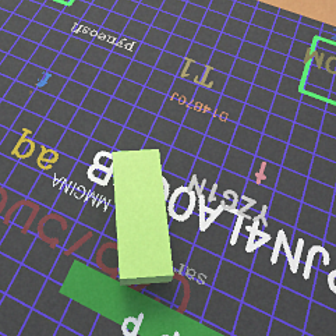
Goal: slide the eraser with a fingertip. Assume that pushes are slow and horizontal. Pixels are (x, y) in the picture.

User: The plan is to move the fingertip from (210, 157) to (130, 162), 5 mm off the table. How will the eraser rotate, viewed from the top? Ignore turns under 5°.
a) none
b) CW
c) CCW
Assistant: c
